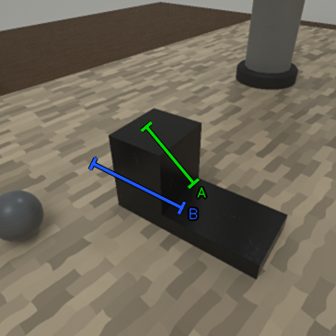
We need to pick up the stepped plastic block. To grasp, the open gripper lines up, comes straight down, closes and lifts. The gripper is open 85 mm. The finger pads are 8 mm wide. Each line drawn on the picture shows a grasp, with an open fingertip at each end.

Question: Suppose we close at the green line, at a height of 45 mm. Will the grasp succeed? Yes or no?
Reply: Yes
